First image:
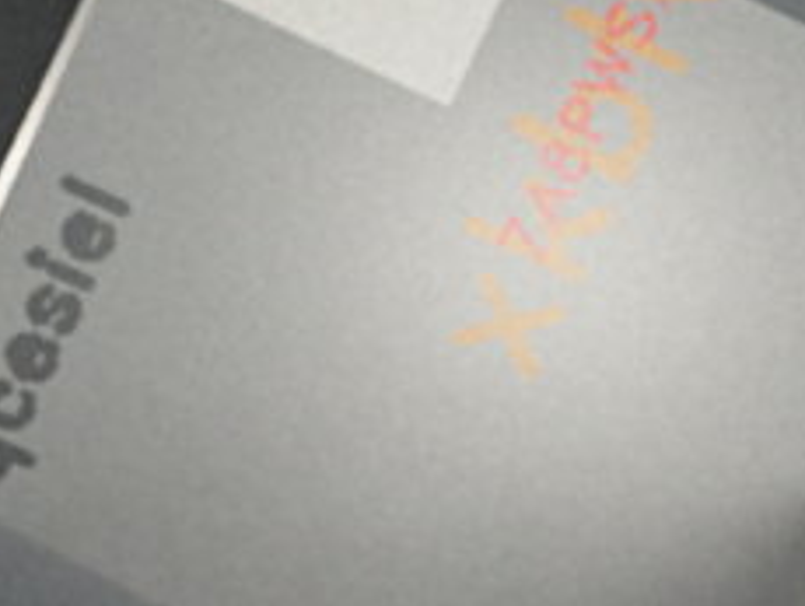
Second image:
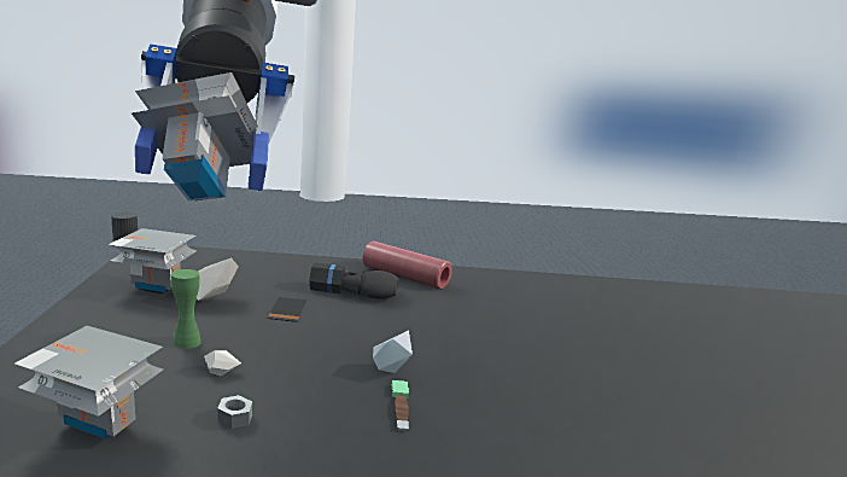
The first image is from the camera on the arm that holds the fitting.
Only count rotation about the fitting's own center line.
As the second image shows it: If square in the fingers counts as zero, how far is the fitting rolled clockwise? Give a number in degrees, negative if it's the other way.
-25
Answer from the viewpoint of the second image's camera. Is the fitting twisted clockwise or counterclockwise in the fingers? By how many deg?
Counterclockwise, 25°
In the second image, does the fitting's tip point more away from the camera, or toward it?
Toward
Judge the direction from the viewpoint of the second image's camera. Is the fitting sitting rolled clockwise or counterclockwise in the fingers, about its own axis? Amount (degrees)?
Counterclockwise, 25°
